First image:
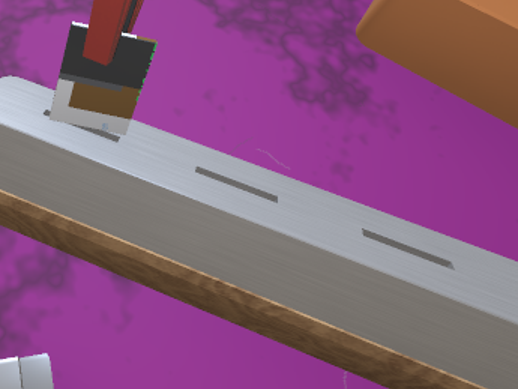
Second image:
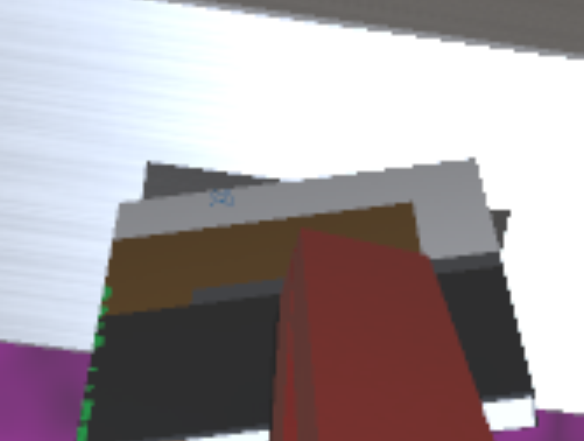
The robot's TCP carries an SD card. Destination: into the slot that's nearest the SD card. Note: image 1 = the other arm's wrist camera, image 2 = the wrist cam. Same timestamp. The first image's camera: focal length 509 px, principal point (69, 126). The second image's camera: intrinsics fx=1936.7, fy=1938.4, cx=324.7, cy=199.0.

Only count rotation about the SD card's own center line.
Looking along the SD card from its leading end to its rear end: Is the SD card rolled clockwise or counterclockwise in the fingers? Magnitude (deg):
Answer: clockwise, 21.2°

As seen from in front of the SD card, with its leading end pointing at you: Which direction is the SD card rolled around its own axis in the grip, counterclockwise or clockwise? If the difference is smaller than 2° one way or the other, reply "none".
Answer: clockwise

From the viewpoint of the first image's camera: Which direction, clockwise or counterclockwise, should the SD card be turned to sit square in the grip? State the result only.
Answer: clockwise

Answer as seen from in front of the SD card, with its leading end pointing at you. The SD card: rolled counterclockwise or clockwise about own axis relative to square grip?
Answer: clockwise
